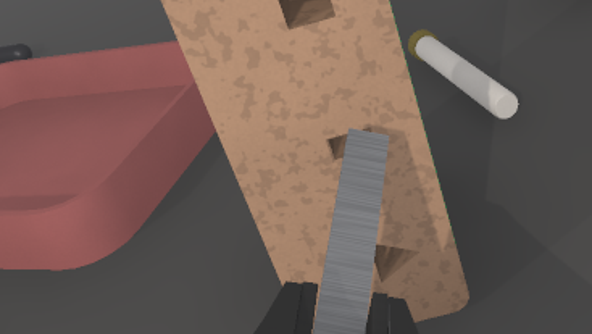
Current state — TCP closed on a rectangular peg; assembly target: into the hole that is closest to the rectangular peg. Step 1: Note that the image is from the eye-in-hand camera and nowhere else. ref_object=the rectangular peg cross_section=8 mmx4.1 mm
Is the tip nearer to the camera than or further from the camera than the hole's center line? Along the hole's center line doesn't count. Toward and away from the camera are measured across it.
nearer

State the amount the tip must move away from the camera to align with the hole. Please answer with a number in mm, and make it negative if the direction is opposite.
6.4

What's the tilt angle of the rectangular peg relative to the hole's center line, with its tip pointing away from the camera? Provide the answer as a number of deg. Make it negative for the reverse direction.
-16.4

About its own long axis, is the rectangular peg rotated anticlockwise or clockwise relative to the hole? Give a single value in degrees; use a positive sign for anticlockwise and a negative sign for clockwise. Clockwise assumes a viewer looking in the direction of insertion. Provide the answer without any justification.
-24.5

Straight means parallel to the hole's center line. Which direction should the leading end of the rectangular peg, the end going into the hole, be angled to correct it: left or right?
left
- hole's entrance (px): (352, 145)
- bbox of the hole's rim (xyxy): [327, 129, 376, 160]
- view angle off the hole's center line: 31.5 degrees
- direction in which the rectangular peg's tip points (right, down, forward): [0.12, -0.70, 0.70]
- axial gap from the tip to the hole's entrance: 8.6 mm
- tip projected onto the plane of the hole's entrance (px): (364, 117)
